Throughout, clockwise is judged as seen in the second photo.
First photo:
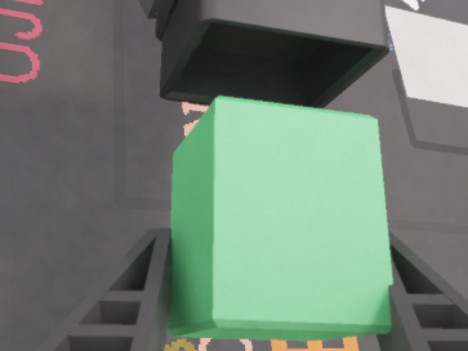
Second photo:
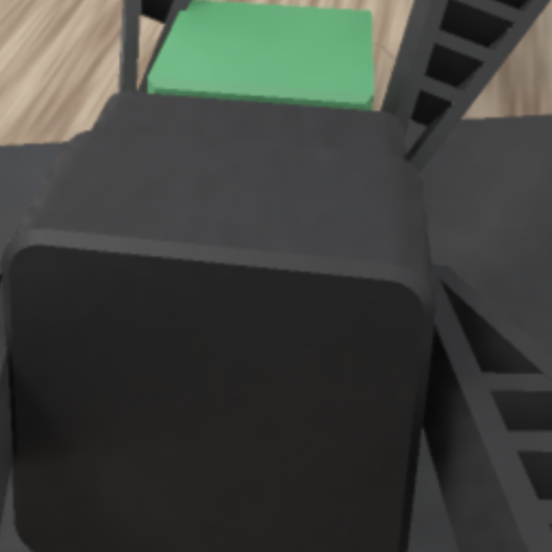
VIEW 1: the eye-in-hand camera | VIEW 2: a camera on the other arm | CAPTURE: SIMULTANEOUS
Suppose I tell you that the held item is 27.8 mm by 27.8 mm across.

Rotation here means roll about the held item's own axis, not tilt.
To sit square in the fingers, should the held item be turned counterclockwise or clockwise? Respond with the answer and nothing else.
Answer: Clockwise
